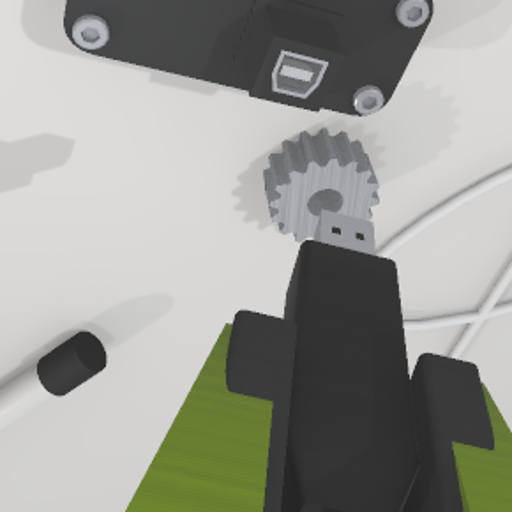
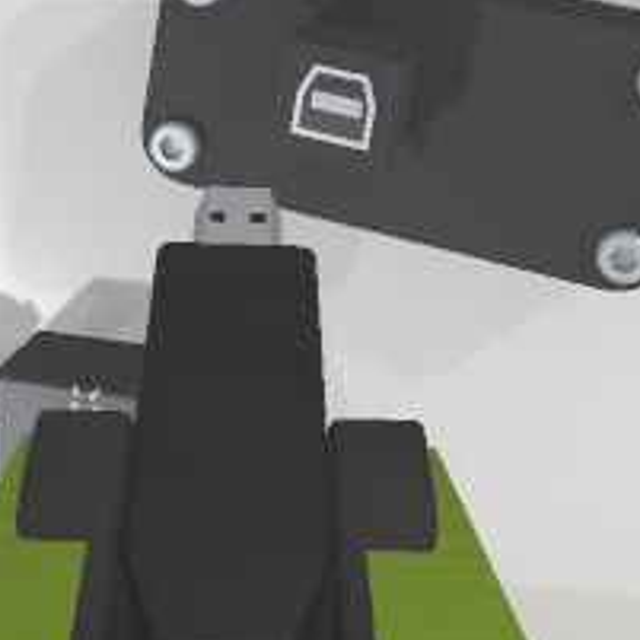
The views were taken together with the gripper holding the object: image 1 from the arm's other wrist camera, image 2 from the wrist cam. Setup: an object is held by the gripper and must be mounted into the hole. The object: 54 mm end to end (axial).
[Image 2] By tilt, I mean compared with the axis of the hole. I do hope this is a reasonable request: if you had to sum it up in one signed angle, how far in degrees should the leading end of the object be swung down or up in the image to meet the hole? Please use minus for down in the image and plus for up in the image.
-12°
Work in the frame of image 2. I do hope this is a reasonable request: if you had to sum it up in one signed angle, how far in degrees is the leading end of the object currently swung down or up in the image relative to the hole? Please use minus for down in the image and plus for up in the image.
+12°
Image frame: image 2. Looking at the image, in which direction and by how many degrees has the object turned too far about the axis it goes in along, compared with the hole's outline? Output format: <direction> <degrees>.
counterclockwise 6
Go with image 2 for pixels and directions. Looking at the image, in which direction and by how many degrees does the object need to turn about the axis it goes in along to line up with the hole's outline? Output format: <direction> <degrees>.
clockwise 6
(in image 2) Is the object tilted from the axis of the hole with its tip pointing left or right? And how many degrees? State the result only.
15° left
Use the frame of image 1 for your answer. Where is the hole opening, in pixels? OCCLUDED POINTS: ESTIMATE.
[297, 75]
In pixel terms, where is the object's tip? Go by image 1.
[341, 235]
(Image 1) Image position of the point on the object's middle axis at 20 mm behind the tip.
[340, 312]
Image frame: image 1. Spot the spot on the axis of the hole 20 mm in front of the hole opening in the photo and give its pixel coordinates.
[315, 135]
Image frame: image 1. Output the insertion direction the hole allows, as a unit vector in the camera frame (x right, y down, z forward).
[-0.21, -0.58, 0.79]
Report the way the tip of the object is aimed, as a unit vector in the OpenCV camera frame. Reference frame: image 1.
[0.00, -0.36, 0.93]
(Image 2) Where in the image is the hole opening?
[335, 106]
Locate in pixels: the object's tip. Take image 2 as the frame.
[237, 220]
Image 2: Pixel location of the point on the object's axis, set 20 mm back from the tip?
[233, 347]
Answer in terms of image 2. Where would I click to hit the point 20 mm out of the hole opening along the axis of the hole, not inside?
[296, 147]
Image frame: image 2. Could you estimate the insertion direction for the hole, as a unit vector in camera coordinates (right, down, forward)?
[0.26, -0.20, 0.95]
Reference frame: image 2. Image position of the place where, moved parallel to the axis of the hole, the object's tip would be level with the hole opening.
[340, 107]
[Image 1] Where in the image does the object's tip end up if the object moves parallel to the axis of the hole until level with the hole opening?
[293, 74]
